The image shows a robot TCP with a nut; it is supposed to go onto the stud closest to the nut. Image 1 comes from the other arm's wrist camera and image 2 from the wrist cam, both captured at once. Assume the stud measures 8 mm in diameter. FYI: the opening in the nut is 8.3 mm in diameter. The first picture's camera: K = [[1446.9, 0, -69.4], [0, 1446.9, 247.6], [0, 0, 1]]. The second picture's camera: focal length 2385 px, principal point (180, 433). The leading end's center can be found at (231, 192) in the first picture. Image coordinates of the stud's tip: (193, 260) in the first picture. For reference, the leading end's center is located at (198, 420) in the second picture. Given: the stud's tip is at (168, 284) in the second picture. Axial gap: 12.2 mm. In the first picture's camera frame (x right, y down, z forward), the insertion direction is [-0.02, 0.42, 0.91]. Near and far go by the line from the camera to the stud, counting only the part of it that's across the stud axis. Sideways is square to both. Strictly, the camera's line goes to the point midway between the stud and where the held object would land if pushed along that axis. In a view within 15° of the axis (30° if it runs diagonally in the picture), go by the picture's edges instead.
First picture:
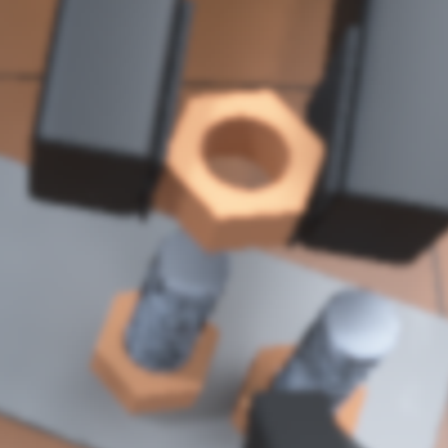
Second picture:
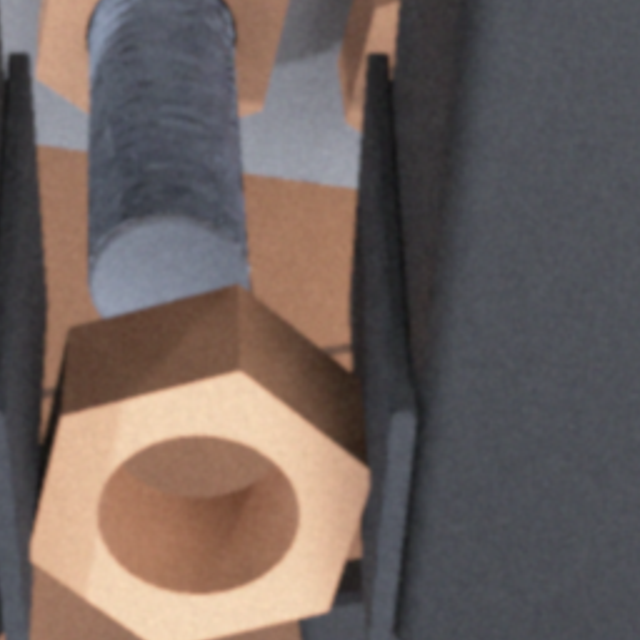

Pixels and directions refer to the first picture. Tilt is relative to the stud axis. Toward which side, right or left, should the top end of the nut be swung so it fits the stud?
right

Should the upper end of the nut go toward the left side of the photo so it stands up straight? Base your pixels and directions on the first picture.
No

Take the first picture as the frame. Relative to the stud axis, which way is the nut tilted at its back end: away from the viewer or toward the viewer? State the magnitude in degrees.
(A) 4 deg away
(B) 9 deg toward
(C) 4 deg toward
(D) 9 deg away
A

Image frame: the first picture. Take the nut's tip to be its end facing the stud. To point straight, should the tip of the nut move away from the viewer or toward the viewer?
away

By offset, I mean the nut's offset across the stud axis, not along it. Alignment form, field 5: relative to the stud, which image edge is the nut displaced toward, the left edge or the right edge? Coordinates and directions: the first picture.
Right edge

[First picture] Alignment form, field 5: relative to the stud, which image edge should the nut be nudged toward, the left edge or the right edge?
Left edge

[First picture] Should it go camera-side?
Yes.

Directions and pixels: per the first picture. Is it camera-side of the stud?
No.

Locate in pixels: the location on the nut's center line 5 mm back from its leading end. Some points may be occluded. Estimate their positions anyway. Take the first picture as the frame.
(241, 163)

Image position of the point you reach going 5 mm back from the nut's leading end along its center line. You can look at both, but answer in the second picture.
(198, 490)

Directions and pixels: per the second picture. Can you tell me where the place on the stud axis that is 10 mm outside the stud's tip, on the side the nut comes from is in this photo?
(172, 419)

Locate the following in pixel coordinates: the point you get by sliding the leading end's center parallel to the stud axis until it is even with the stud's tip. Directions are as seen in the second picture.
(191, 253)

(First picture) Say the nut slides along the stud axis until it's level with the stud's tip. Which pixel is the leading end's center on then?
(206, 246)
